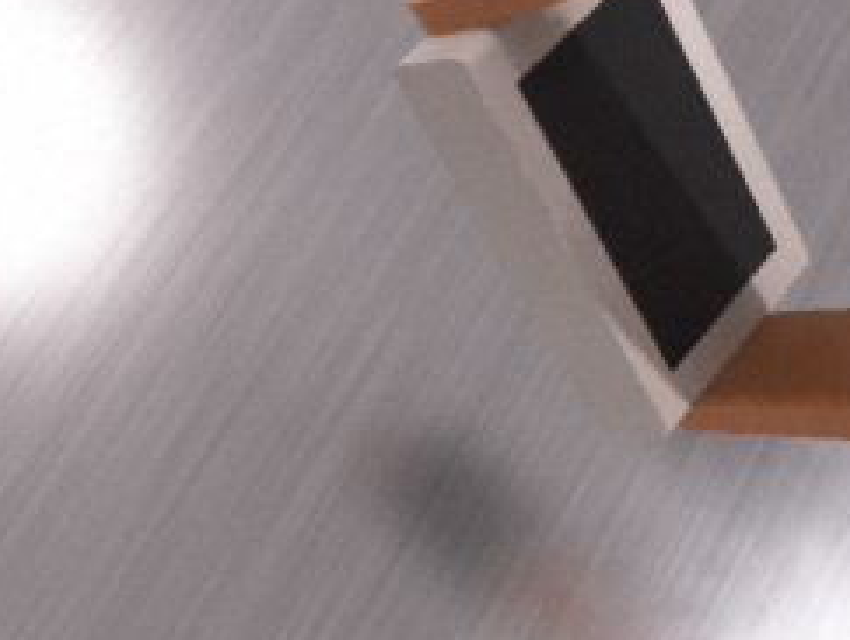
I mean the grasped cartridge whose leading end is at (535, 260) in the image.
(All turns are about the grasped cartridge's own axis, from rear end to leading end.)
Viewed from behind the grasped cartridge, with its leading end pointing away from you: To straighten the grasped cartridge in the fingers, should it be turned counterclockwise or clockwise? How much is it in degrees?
5° clockwise

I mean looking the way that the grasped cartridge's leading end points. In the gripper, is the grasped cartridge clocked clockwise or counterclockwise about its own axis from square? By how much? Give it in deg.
5° counterclockwise

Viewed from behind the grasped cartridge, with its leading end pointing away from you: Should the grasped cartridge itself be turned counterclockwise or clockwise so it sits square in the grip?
clockwise

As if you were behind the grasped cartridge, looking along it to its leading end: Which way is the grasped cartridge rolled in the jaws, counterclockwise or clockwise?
counterclockwise
